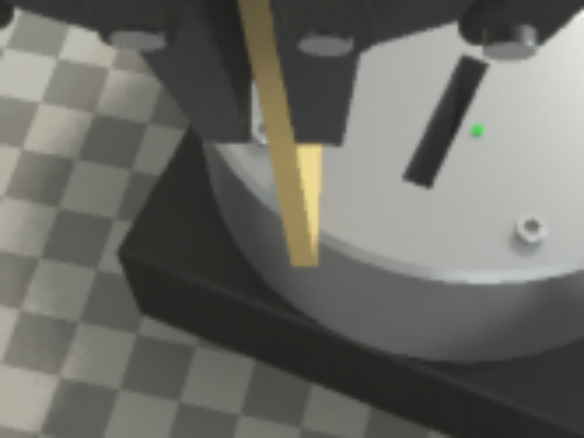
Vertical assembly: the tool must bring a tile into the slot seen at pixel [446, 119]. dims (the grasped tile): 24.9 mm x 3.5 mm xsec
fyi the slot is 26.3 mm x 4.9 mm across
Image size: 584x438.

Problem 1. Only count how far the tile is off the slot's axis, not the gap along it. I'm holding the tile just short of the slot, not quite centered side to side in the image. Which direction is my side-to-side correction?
Rightward.
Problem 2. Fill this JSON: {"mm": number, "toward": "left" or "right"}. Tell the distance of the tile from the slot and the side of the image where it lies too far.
{"mm": 21.2, "toward": "left"}
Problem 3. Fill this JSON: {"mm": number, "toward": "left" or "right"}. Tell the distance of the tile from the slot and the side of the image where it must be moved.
{"mm": 21.2, "toward": "right"}
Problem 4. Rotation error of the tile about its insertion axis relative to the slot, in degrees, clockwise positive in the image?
-22
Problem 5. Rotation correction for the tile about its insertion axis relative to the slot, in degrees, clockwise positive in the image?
+22
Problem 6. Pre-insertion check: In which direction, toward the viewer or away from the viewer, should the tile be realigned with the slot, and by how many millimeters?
Away from the viewer, 17.3 mm
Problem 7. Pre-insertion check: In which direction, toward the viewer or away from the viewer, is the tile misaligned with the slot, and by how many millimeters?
Toward the viewer, 17.3 mm
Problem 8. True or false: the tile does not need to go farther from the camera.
False
